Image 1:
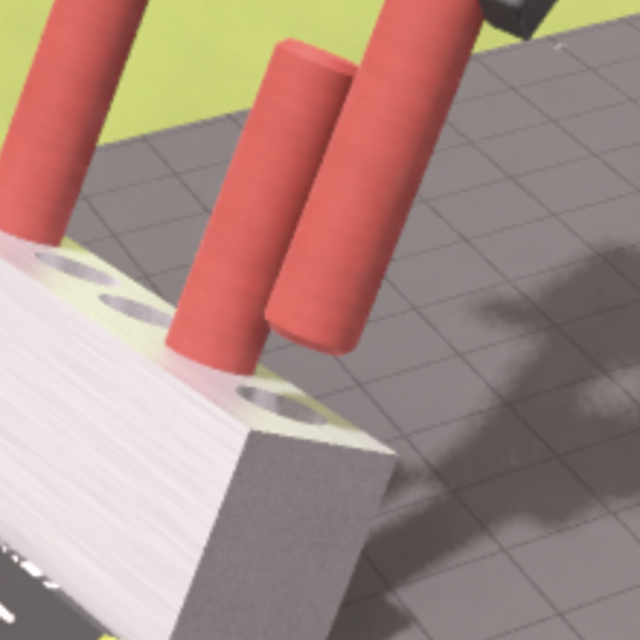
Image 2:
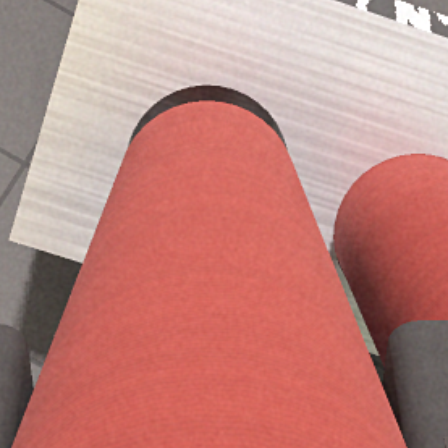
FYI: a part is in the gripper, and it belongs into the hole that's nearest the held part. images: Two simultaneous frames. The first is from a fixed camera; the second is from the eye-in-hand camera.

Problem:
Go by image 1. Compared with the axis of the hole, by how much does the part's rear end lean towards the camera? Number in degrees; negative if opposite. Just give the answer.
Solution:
0
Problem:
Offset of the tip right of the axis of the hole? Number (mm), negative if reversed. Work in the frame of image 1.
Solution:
0.0
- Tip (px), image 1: (306, 340)
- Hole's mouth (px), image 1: (281, 405)
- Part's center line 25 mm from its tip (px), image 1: (351, 224)
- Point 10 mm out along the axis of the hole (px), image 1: (299, 360)
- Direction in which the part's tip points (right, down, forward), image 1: [-0.38, 0.91, 0.16]
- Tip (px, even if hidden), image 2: (206, 187)
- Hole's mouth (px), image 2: (207, 167)
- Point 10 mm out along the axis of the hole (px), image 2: (207, 181)
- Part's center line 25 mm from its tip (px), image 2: (207, 235)
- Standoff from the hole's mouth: 14.3 mm
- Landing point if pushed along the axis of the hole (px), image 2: (206, 167)
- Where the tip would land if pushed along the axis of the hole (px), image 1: (281, 405)
